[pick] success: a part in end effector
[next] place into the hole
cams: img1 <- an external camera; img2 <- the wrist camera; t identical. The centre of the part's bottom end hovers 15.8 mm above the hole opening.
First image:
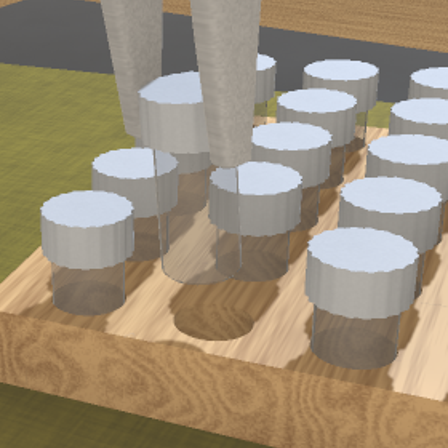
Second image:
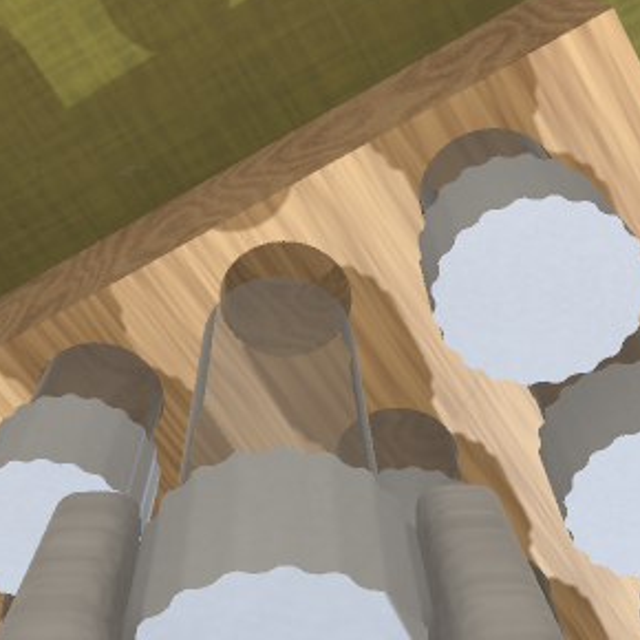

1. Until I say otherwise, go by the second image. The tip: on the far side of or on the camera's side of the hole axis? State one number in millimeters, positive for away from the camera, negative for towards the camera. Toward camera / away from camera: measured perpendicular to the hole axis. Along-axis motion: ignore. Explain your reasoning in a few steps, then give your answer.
The second image: tip at [278, 340], hole at [285, 300]
The first image: tip at [201, 268], hole at [213, 321]
Let g be the gap along the axis, d the offset away from the second image's camera, and s the offset to the right in the second image
s ≈ -0.6 mm
In the second image it looks 4.8 mm out along the axis: 0.54 g + 0.84 d = 4.8
In the first image it looks 12.2 mm out along the axis: 0.87 g + 0.3 d + 0.38 s = 12.2
Solving: g = 15.8 mm, d = -4.5 mm
=> -4.5
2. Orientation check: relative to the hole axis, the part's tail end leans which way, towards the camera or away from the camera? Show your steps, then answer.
If it were straight, the part would be seen about 35° from end-on
It's seen about 32° from end-on
Its tail end leans 35 - 32 = 3° towards the camera, so its tip points away from the camera
=> Towards
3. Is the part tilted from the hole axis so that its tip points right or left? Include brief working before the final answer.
Tip at [278, 340]
30 mm back along its center line: [279, 532]
If it were straight, that would be at [263, 547]
The difference has a component of 14.8 px right
At about 11.58 px/mm, that's 14.8 / 11.58 = 1.3 mm
Its tail end leans asin(1.3 / 30) = 2° that way, so its tip points left
=> Left
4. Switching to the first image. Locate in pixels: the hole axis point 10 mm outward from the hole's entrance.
[214, 284]
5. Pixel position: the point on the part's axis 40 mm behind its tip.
[192, 107]
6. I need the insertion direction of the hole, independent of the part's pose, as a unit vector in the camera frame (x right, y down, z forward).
[0.08, 0.90, 0.42]
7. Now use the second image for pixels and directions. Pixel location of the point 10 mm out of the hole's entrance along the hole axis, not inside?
[282, 342]
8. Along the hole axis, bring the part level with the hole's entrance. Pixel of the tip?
[282, 273]
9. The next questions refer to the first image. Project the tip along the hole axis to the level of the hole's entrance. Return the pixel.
[200, 327]
